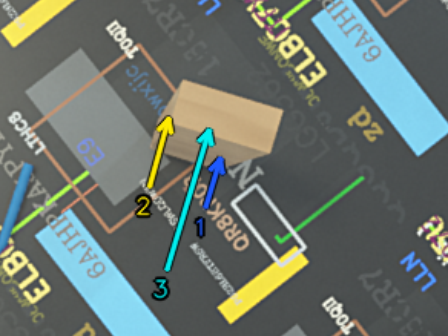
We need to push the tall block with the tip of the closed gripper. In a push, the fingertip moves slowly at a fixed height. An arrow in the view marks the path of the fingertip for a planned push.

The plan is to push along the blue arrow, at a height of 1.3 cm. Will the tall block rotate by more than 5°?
Yes
